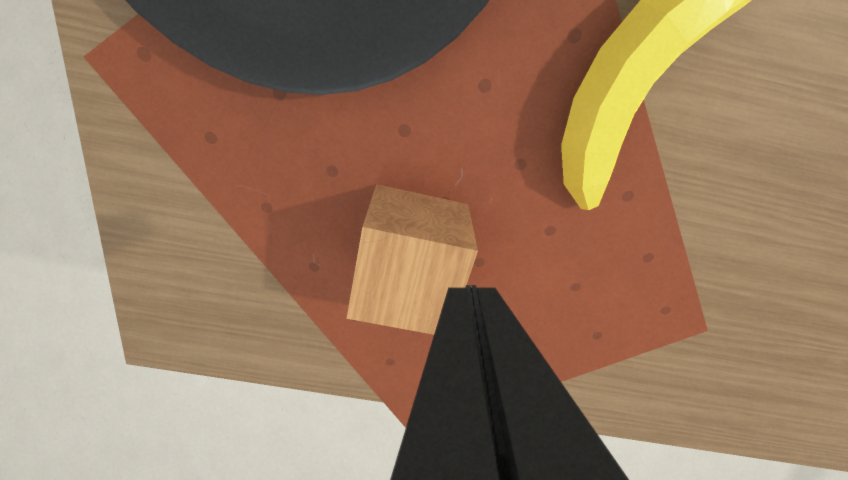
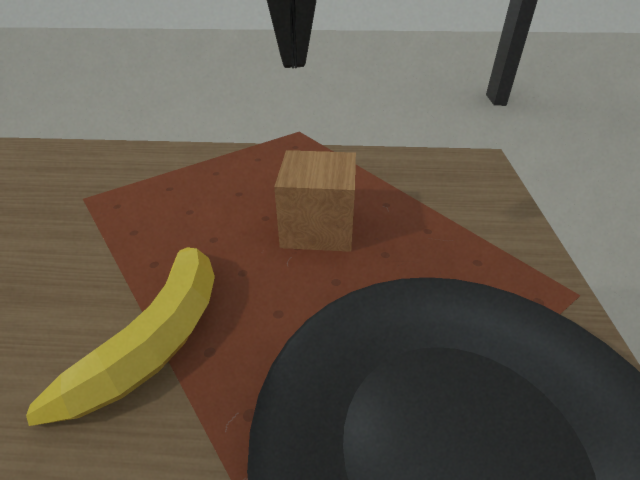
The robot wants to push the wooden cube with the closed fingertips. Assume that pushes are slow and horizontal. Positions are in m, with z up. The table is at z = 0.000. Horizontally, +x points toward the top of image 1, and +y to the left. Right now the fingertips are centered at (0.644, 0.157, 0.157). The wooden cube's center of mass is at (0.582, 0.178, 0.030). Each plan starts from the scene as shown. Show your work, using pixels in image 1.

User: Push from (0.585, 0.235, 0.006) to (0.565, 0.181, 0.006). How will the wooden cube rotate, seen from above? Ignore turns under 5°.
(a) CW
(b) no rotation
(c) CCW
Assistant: Center of mass: (411, 257)
Path: (326, 234) to (408, 260)
Looking along the push, its line passes 0.017 m right of the center of mass.
Pushing on the right turns it counterclockwise.
Answer: c

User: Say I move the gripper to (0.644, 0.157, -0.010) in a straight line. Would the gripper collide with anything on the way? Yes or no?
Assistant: Path of the gripper's tip: (469, 309) to (445, 140)
Height above the table: 0.157 m to -0.010 m
After 0.158 m, a finger hits the table at (448, 131).
Answer: Yes

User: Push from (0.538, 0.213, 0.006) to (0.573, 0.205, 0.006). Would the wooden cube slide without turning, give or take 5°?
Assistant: Center of mass: (411, 257)
Path: (363, 293) to (372, 251)
Looking along the push, its line passes 0.025 m left of the center of mass.
Pushing on the left turns it clockwise.
Answer: No.

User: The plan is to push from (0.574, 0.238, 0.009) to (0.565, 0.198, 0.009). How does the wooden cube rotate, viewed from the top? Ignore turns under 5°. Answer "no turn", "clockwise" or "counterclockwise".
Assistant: Center of mass: (411, 257)
Path: (322, 251) to (382, 263)
Looking along the push, its line passes 0.022 m right of the center of mass.
Pushing on the right turns it counterclockwise.
Answer: counterclockwise

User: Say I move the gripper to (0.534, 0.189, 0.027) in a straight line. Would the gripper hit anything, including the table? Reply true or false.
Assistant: Path of the gripper's tip: (469, 309) to (395, 317)
Height above the table: 0.157 m to 0.027 m
After 0.130 m, a finger hits the wooden cube at (402, 306).
Answer: true
